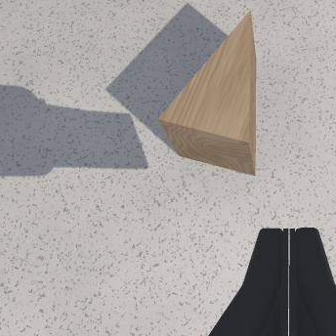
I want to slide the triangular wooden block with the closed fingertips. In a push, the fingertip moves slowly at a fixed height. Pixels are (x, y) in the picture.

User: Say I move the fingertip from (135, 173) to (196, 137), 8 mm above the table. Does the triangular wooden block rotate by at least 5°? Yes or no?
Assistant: No
